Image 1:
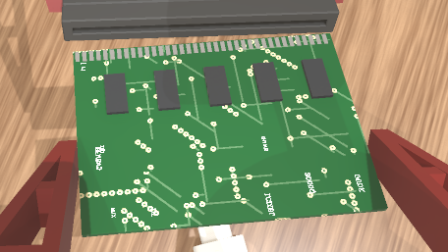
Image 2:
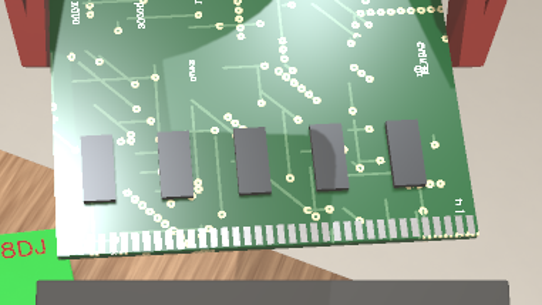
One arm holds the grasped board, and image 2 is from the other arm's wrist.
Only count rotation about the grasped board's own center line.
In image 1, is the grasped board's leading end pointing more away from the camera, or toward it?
Away
